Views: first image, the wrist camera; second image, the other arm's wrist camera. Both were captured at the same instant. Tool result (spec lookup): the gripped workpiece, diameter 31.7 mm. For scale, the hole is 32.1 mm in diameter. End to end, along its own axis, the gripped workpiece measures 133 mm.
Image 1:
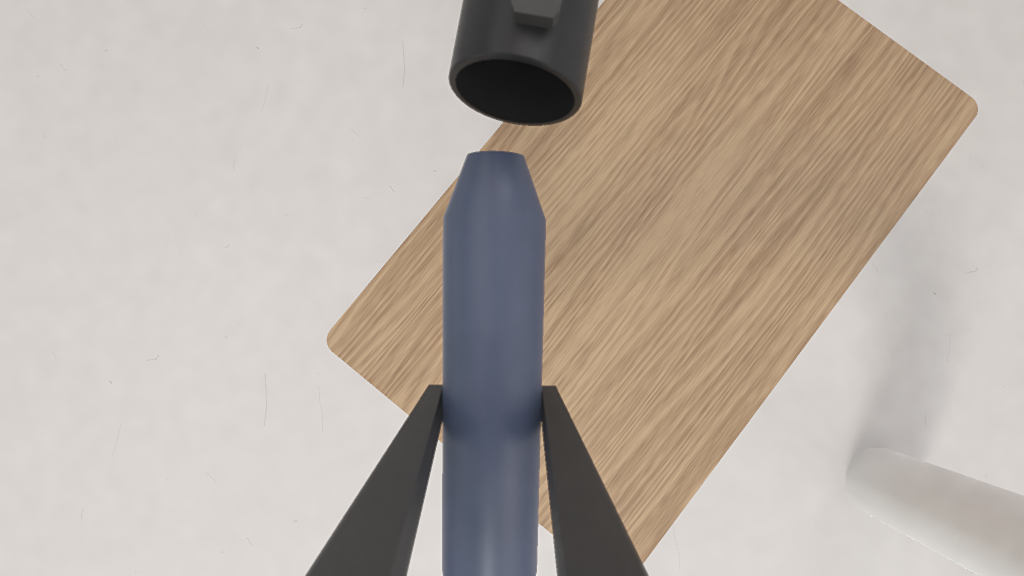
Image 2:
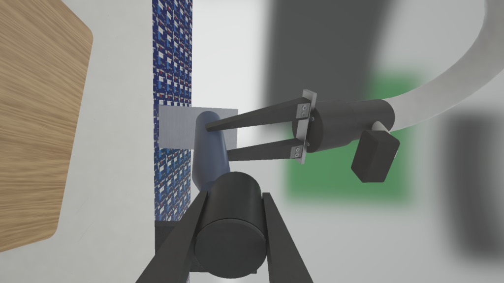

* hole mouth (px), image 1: [514, 95]
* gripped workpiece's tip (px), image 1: [495, 156]
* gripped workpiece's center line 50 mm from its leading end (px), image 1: [493, 318]
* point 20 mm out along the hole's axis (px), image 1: [502, 168]
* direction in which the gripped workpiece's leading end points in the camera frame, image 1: [0.02, -0.99, -0.11]
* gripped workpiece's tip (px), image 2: [212, 190]
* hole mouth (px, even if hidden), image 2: [235, 194]
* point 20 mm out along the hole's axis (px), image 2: [237, 180]
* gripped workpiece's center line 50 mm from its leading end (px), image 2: [210, 156]
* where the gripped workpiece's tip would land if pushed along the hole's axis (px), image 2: [210, 198]
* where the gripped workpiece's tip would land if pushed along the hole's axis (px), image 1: [501, 122]

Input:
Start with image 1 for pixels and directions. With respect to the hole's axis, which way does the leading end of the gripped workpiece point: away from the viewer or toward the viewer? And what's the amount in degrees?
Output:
toward, 10°

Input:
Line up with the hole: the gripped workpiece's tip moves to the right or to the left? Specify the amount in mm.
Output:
right, 2.3 mm

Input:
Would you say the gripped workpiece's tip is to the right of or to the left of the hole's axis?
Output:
left

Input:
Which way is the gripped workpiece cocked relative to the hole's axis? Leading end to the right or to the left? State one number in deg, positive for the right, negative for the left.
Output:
-9

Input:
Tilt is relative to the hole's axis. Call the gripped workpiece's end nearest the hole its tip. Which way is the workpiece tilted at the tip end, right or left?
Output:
Left

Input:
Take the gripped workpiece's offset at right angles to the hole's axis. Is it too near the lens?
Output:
No

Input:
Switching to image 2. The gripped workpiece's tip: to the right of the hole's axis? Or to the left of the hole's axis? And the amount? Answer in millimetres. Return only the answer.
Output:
left, 17.1 mm

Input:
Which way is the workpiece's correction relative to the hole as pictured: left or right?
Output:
Right
